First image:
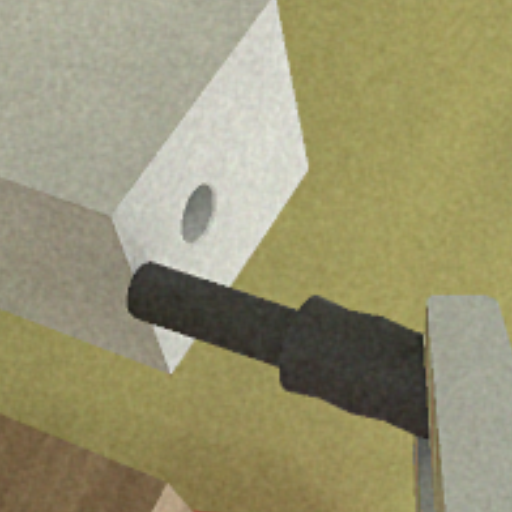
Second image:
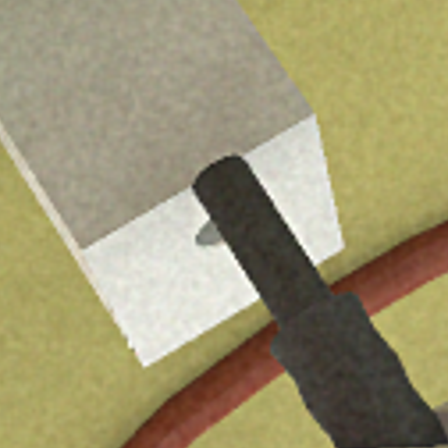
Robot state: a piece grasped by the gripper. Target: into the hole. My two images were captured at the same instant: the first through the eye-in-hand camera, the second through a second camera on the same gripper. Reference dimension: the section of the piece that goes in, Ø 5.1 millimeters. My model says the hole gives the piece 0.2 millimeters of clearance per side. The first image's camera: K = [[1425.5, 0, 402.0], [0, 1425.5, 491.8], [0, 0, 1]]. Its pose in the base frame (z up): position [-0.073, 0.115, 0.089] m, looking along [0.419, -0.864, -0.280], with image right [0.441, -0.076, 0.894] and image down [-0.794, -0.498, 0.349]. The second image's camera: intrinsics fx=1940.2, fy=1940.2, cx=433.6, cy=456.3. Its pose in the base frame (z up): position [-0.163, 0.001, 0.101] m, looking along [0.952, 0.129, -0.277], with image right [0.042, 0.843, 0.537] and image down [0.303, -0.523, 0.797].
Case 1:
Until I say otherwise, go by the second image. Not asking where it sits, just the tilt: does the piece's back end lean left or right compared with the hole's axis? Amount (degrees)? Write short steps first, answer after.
Leading end at [218, 174]
20 mm back along its center line: [342, 367]
If it were straight, that would be at [344, 363]
The difference has a component of 3.9 px left
At about 12.45 px/mm, that's 3.9 / 12.45 = 0.3 mm
Its back end leans asin(0.3 / 20) = 1° that way, so its leading end points right
Final answer: 1° left
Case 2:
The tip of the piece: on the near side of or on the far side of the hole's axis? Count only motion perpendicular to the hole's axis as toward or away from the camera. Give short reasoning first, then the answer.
The second image: leading end at [218, 174], hole at [223, 228]
The first image: leading end at [141, 289], hole at [199, 214]
Let g be the gap along the axis, d the offset away from the second image's camera, and s the offset to the right in the second image
s ≈ 2.2 mm
In the second image it looks -3.9 mm out along the axis: 0.91 g + 0.42 d = -3.9
In the first image it looks 7.7 mm across the axis (down is positive): -0.89 d - 0.46 s = 7.7
Solving: g = 0.2 mm, d = -9.8 mm
Final answer: near side
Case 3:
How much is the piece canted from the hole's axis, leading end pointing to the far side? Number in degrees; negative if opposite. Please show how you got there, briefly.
Leading end at [218, 174]
20 mm back along its center line: [342, 367]
If it were straight, that would be at [344, 363]
The difference has a component of 2.8 px to the far side
At about 4.23 px/mm, that's 2.8 / 4.23 = 0.7 mm
Its back end leans asin(0.7 / 20) = 2° that way, so its leading end points to the near side
Final answer: -2
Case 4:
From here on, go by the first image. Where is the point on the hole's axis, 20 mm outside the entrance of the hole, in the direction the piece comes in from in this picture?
[397, 282]
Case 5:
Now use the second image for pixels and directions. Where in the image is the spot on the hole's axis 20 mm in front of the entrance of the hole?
[342, 408]
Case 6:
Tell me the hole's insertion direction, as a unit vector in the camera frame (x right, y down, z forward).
[-0.54, -0.80, 0.28]
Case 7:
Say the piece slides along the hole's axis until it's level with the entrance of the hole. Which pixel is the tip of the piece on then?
[216, 172]
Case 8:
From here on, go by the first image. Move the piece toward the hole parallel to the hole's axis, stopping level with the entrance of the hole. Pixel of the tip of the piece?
[139, 288]
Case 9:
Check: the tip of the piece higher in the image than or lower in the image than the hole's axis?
lower
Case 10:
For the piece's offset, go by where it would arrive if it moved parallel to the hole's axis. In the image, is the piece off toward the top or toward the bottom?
Bottom
